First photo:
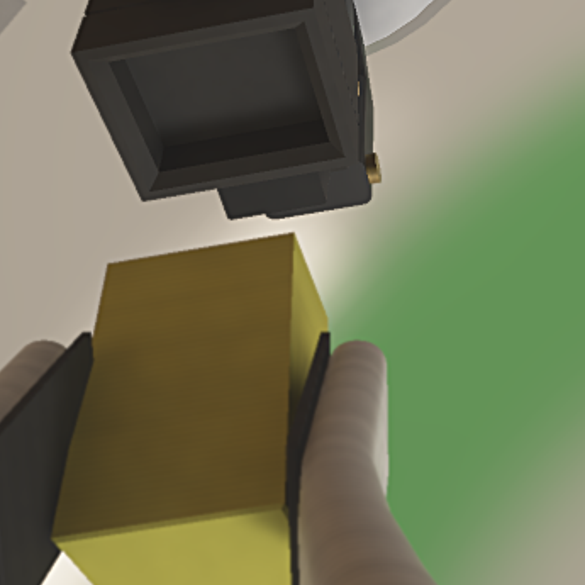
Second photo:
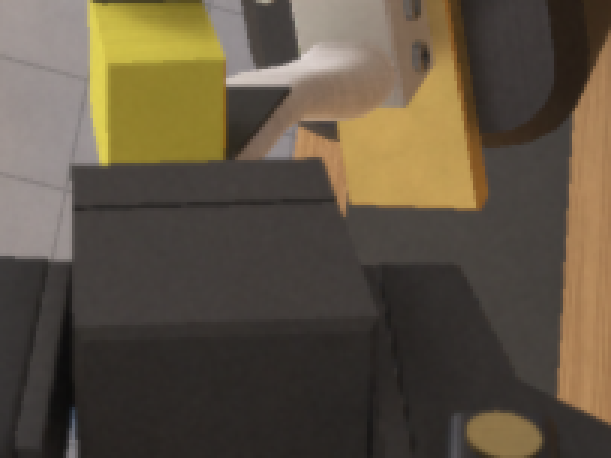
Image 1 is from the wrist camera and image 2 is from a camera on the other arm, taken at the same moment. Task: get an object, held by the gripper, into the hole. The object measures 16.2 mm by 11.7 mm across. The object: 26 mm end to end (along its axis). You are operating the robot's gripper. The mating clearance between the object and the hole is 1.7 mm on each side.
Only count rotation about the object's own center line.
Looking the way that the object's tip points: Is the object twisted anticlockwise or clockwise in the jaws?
Anticlockwise
